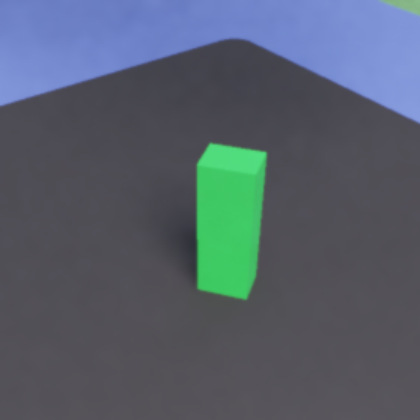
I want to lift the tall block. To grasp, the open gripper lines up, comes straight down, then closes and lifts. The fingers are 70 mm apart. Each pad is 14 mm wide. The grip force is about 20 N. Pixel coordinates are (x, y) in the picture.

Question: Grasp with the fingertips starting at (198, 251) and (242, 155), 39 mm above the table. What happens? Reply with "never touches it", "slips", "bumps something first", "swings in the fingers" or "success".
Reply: success
